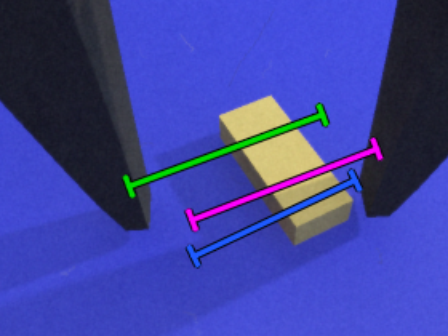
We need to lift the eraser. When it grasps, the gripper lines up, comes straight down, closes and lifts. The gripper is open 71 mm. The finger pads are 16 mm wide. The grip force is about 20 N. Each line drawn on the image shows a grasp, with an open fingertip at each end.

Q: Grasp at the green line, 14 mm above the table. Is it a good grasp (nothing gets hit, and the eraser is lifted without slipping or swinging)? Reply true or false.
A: false
